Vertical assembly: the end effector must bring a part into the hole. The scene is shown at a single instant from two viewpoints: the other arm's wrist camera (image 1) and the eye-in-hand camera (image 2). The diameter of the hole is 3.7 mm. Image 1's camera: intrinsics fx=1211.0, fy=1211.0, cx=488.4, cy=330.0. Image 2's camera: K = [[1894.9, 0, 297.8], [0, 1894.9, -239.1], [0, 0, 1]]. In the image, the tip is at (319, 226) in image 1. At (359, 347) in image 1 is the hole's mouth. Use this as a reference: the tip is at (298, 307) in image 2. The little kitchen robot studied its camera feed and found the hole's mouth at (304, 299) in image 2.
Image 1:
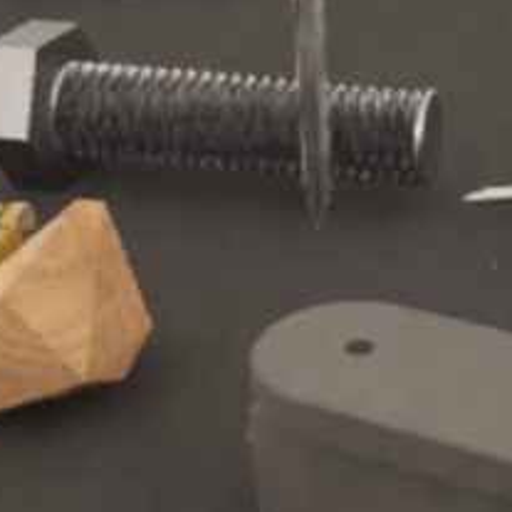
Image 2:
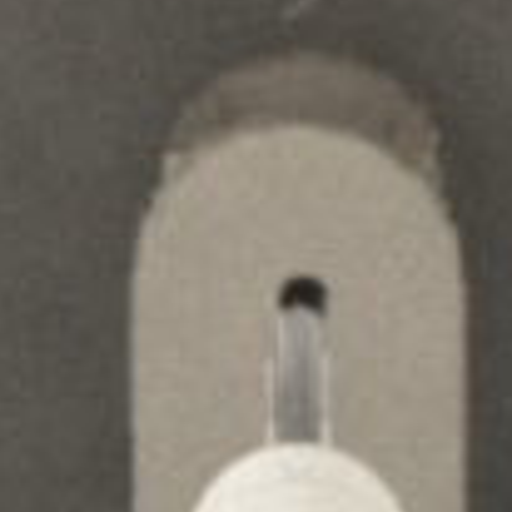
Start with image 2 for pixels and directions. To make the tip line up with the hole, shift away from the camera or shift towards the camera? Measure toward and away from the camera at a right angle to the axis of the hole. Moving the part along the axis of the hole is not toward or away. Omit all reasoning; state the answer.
Away
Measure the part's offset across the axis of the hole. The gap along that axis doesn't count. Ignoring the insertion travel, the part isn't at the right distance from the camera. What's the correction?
Move it farther from the camera.
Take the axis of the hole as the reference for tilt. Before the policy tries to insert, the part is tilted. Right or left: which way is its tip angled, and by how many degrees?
Left, 2 degrees
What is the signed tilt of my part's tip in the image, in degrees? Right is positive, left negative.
-2°
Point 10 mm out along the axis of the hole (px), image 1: (355, 275)
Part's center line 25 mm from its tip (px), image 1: (308, 14)
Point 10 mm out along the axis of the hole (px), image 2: (300, 347)
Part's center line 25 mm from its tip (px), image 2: (298, 468)
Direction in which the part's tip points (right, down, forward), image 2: [0.00, -0.05, 1.00]
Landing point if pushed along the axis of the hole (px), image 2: (304, 238)
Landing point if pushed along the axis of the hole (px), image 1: (327, 339)
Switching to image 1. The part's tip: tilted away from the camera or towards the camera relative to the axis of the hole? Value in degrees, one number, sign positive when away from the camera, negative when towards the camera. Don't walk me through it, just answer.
-1
